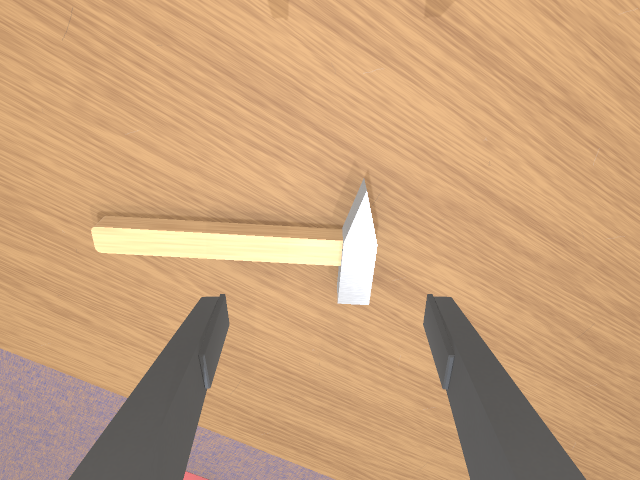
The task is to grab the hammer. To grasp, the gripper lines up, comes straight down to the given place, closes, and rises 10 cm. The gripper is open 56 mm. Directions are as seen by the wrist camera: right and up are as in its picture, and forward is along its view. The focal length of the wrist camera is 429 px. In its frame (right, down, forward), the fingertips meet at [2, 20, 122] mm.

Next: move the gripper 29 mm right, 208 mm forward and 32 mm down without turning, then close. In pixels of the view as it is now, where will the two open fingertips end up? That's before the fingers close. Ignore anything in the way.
[323, 307] and [396, 307]

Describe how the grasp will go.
The fingers miss it, and close on air.

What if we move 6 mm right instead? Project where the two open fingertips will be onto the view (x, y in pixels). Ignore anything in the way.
[249, 309] and [446, 309]

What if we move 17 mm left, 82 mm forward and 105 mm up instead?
[227, 60] and [345, 59]
